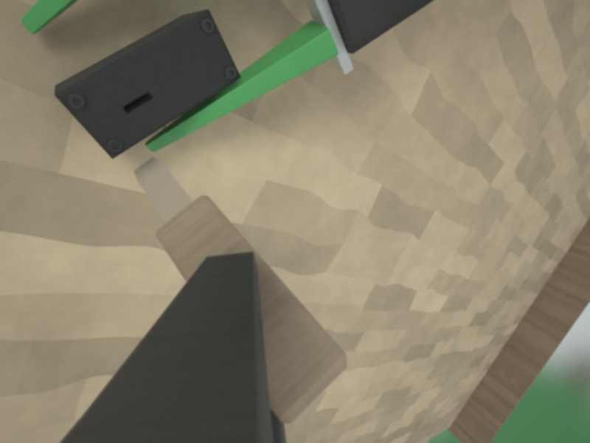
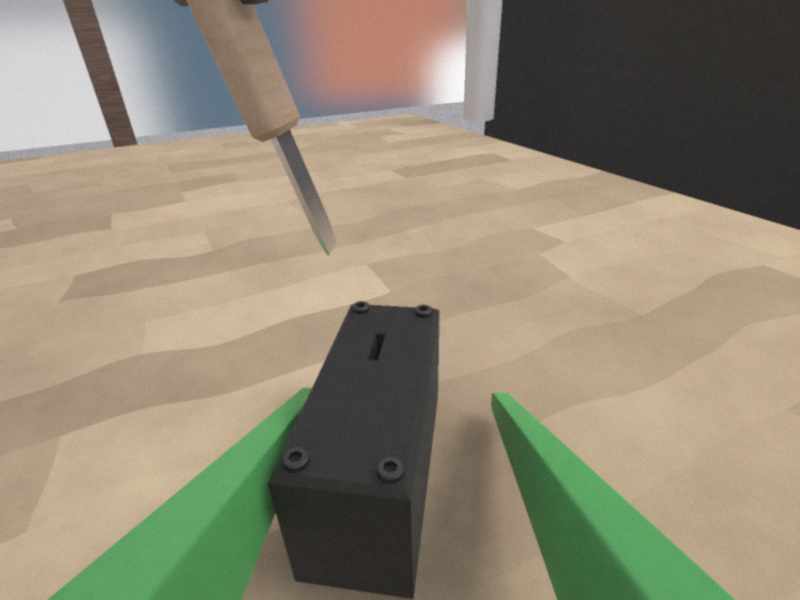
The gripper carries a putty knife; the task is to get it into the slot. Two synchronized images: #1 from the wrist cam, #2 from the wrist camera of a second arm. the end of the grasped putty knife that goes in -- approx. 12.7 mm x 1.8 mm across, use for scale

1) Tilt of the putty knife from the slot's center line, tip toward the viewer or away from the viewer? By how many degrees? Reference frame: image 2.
5° toward

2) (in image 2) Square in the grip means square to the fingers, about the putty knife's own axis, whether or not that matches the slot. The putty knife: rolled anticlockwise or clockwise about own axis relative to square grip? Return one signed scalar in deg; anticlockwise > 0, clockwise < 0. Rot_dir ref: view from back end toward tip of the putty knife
22

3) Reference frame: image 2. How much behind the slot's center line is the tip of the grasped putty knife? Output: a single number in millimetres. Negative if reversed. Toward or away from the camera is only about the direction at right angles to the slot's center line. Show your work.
Tip at (332, 248), slot at (376, 345)
Gap along the axis ≈ 26.7 mm
Pushed straight in, it lands at (340, 316)
Its miss has a component of 32.3 px away from the viewer
Scale that way ≈ 1.64 px/mm
Offset = 32.3 / 1.64 = 19.7 mm
Answer: 19.7

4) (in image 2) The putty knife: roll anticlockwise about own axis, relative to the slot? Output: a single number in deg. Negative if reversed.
4

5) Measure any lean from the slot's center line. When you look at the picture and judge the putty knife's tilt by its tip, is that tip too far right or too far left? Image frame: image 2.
The tip is too far right.

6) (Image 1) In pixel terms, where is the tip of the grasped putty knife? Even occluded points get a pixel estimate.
(144, 164)

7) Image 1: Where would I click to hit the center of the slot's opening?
(138, 102)

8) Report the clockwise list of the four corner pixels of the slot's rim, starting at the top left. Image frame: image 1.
(122, 107), (148, 91), (153, 98), (127, 114)

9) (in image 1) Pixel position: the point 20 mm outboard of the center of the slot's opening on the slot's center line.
(146, 109)

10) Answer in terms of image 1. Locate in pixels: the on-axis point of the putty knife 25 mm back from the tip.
(168, 195)

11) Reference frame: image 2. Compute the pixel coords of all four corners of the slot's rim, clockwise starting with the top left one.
(375, 332), (385, 333), (377, 359), (366, 358)

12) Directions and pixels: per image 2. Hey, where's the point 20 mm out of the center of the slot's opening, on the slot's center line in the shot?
(372, 292)

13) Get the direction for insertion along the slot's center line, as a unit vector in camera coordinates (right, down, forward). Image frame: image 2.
[0.03, 0.85, 0.53]

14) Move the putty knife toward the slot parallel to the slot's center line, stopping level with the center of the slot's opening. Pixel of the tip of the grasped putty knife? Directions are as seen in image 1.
(133, 149)

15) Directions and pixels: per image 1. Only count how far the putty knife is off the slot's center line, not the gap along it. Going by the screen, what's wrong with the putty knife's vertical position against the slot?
It's low

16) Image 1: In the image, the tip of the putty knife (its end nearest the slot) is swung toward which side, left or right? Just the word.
left

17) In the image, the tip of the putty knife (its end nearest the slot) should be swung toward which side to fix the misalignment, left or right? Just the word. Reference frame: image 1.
right
